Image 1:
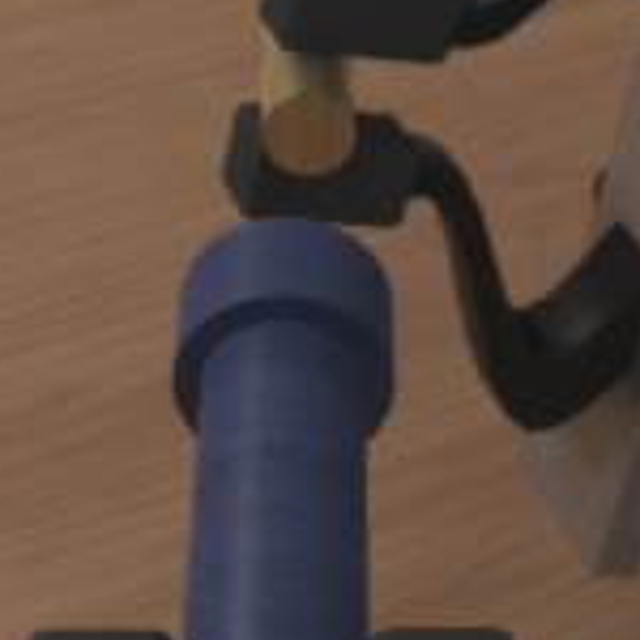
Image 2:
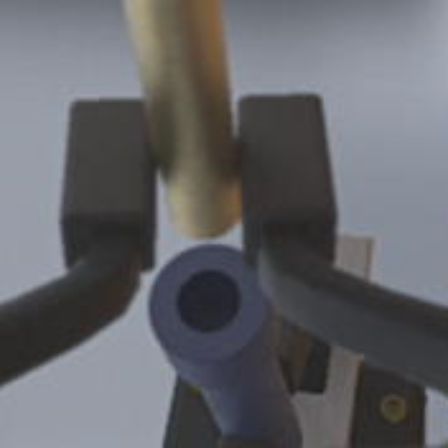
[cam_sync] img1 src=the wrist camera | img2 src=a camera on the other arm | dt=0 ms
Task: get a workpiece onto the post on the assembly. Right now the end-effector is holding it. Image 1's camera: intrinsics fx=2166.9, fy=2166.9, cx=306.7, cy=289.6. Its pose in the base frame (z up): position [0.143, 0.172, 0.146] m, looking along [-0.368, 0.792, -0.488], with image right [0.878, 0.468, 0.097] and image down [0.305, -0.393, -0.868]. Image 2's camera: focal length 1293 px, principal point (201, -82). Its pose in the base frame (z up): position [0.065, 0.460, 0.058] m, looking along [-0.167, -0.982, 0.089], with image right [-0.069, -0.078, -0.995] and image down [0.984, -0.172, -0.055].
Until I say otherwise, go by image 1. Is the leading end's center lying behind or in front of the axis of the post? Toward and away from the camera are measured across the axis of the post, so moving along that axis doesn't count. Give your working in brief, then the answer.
Image 1: leading end at (286, 302), post at (308, 134)
Image 2: leading end at (208, 300), post at (205, 205)
Let g be the gap along the axis, d the offset away from image 1's camera, and s the offset to the right in image 1
s ≈ -1.9 mm
In image 1 it looks 12.1 mm out along the axis: 0.46 g + 0.89 d + 0.01 s = 12.1
In image 2 it looks -1.4 mm across the axis (right is positive): 0.94 d - 0.34 s = -1.4
Solving: g = 30.6 mm, d = -2.2 mm
So: In front
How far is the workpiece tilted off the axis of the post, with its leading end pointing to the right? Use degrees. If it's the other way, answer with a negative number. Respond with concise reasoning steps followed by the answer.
Leading end at (286, 302)
30 mm back along its center line: (276, 597)
If it were straight, that would be at (287, 563)
The difference has a component of 11.0 px to the left
At about 16.38 px/mm, that's 11.0 / 16.38 = 0.7 mm
Its tail end leans asin(0.7 / 30) = 1° that way, so its leading end points to the right
So: +1
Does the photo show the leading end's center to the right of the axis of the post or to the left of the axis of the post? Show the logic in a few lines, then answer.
Leading end at (286, 302), post at (308, 134)
Gap along the axis ≈ 30.5 mm
Pushed straight on, it lands at (285, 110)
Its miss has a component of 22.7 px to the left
Scale that way ≈ 11.8 px/mm
Offset = 22.7 / 11.8 = 1.9 mm
So: Left
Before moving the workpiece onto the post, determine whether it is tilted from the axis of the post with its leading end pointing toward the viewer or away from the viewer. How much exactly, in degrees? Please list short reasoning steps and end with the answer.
Leading end at (286, 302)
30 mm back along its center line: (276, 597)
If it were straight, that would be at (287, 563)
The difference has a component of 35.1 px away from the viewer
At about 12.79 px/mm, that's 35.1 / 12.79 = 2.7 mm
Its tail end leans asin(2.7 / 30) = 5° that way, so its leading end points toward the viewer
So: 5° toward
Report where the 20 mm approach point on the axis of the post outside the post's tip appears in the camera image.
(311, 254)
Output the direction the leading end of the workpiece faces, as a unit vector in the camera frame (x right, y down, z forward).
[0.01, -0.60, 0.80]
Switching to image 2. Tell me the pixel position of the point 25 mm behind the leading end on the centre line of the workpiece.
(238, 371)
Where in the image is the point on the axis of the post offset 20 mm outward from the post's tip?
(217, 283)
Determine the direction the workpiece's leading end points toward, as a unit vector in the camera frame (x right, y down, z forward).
[-0.17, -0.62, -0.77]
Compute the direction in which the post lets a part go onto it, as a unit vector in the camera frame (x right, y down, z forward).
[-0.07, -0.63, -0.78]
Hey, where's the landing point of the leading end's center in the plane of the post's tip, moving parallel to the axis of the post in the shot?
(188, 185)
